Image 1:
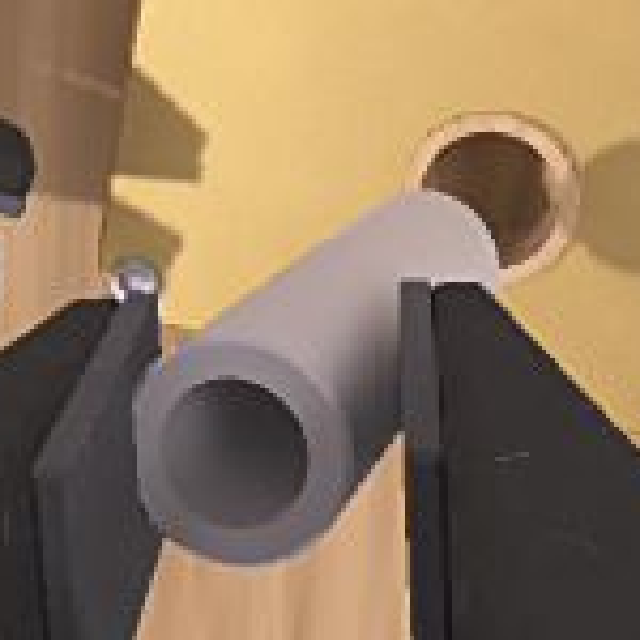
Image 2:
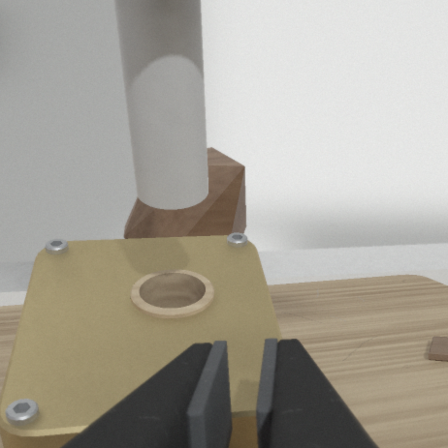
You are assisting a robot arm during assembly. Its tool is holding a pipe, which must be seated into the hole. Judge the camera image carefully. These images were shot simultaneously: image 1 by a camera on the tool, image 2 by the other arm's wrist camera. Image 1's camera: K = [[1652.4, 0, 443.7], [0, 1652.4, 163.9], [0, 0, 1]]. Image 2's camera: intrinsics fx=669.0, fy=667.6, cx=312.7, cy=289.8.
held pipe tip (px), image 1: (419, 267)
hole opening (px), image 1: (489, 200)
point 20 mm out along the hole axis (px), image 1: (475, 243)
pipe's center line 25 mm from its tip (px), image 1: (359, 328)
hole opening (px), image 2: (172, 289)
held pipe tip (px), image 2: (173, 190)
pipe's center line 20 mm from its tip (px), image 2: (166, 107)
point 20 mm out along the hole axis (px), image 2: (169, 220)
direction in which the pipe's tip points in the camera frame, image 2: [-0.06, 0.78, 0.63]
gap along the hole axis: 29.8 mm
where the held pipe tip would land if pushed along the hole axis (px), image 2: (177, 299)
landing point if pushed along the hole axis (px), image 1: (449, 201)

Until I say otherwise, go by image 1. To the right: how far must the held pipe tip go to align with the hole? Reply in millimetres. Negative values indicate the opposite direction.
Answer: +4.7

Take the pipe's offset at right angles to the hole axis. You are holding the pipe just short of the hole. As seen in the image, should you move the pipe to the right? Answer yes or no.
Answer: Yes

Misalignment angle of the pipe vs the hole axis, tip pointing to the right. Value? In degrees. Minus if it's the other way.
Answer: +5

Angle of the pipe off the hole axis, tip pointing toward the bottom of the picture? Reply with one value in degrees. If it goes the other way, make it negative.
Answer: +3

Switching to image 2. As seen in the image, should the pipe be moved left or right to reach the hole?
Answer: Left

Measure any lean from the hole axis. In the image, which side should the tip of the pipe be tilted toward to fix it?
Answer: Left
